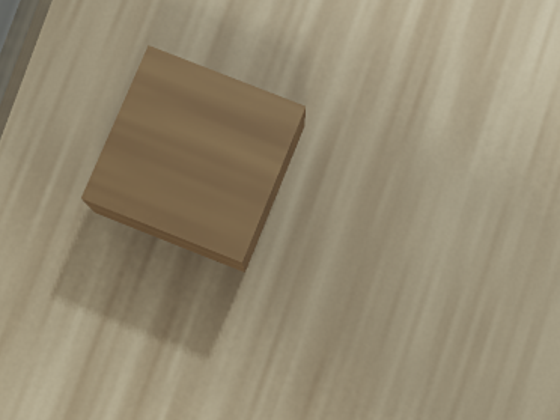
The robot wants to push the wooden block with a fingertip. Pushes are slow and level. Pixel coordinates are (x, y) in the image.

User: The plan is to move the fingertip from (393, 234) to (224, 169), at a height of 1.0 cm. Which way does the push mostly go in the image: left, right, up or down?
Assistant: left

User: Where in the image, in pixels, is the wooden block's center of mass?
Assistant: (197, 160)

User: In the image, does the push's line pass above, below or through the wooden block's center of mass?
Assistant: Through it

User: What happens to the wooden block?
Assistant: It slides along with almost no turn.
